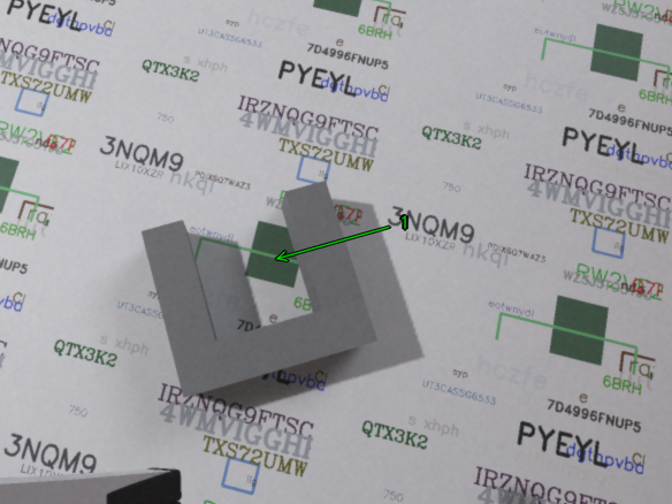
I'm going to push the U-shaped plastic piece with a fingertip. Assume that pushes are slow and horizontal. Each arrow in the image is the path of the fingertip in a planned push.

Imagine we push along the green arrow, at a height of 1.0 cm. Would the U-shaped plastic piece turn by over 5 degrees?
Yes
